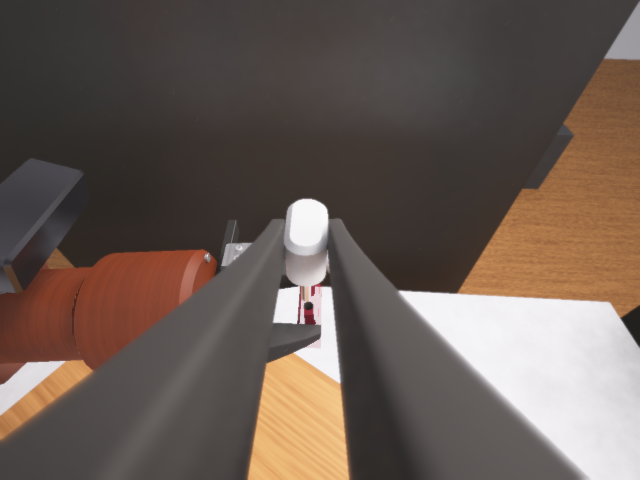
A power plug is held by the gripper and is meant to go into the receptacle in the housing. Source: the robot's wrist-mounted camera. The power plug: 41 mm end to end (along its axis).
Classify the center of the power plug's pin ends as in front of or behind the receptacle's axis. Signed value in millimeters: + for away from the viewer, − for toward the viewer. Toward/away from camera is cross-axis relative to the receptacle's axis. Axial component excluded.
-2.7
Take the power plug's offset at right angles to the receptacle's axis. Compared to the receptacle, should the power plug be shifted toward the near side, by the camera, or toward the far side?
Toward the far side, 2.7 mm.
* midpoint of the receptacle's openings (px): (309, 290)
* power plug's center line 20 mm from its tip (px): (306, 255)
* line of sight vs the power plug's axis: 37 degrees
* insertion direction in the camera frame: [-0.01, 0.70, 0.72]
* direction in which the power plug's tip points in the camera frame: [-0.03, 0.70, 0.71]
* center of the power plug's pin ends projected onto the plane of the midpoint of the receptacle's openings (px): (307, 294)
